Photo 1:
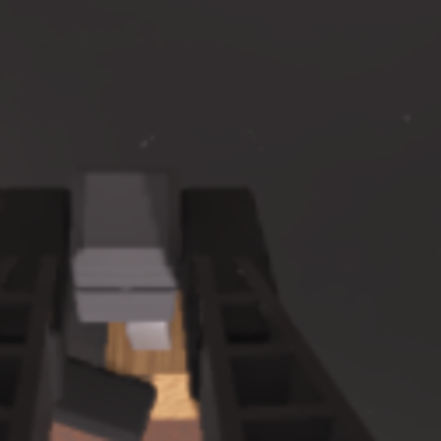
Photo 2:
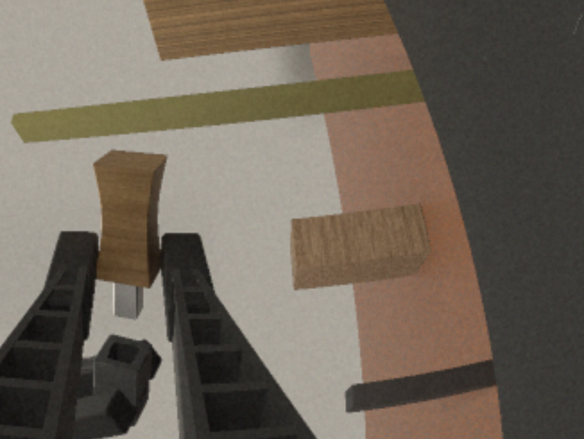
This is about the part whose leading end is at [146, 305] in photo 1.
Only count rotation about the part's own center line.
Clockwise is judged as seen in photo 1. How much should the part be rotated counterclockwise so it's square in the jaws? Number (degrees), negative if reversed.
-17
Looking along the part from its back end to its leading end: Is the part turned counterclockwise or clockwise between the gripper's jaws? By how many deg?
Clockwise, 17°
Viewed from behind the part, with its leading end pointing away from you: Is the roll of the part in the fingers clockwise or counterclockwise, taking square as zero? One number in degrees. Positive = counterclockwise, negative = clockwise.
-17
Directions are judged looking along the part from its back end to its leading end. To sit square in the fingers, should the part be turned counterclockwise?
Yes
